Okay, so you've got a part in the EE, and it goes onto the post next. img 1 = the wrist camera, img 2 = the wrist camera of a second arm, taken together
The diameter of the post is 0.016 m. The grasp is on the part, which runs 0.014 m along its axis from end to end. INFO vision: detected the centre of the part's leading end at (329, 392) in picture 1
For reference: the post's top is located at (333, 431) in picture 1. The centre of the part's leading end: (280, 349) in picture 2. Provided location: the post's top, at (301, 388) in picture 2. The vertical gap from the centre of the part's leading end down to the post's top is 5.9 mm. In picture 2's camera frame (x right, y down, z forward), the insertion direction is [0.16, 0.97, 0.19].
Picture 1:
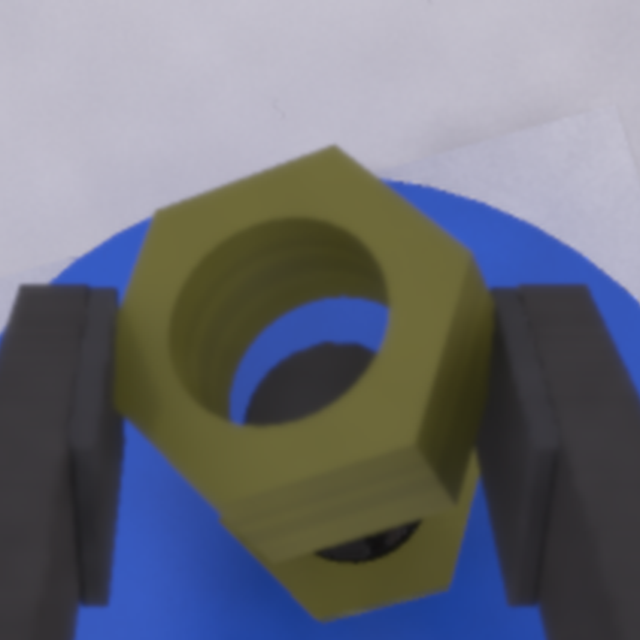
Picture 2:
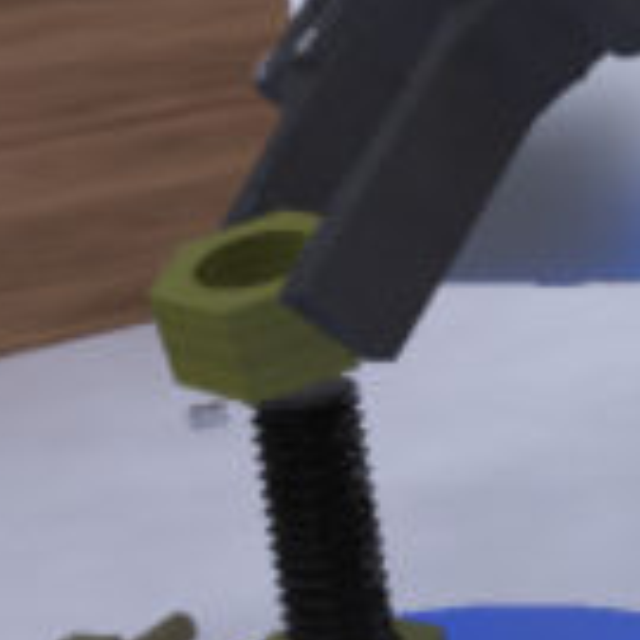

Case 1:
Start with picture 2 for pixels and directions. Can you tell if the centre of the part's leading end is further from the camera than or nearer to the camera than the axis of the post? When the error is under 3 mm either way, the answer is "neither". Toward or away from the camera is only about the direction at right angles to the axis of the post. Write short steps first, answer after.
Leading end at (280, 349), post at (301, 388)
Gap along the axis ≈ 5.9 mm
Pushed straight on, it lands at (287, 392)
Its miss has a component of 1.3 px nearer to the camera
Scale that way ≈ 1.33 px/mm
Offset = 1.3 / 1.33 = 1.0 mm
Answer: neither
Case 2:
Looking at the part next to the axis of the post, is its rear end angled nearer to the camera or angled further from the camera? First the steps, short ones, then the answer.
If it were straight, the part would be seen about 81° from end-on
It's seen about 64° from end-on
Its rear end leans 81 - 64 = 17° nearer to the camera, so its leading end points further from the camera
Answer: Nearer
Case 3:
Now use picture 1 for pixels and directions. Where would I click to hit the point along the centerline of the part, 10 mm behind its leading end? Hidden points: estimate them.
(291, 340)
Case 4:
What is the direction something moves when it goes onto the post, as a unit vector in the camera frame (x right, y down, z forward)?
[0.11, 0.16, 0.98]
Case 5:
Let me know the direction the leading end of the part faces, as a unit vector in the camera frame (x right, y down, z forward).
[0.33, 0.37, 0.87]
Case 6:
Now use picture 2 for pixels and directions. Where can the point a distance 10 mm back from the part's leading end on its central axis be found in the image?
(261, 283)
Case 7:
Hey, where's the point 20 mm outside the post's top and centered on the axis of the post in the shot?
(279, 242)
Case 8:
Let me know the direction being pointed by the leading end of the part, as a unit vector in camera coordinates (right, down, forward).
[0.26, 0.84, 0.47]
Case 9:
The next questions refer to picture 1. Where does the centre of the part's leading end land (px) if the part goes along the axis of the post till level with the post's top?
(333, 404)
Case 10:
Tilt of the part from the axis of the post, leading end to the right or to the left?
Right
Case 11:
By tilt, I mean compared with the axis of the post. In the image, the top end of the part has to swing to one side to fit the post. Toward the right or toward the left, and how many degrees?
Toward the right, 13°
